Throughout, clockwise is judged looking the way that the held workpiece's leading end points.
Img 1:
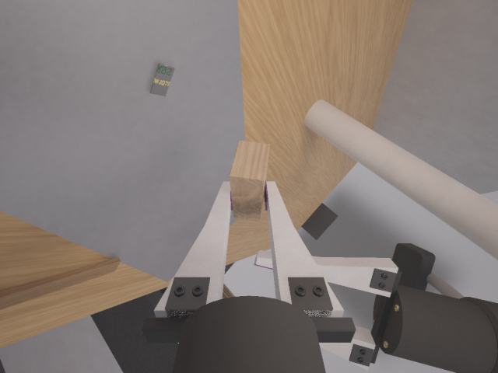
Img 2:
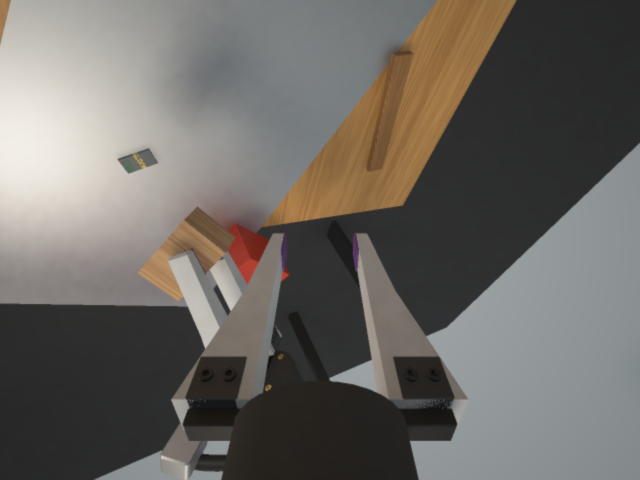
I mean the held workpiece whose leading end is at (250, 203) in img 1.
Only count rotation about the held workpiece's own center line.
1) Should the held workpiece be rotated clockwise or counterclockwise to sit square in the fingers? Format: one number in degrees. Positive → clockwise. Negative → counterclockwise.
-10

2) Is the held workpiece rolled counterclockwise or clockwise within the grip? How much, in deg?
10° clockwise
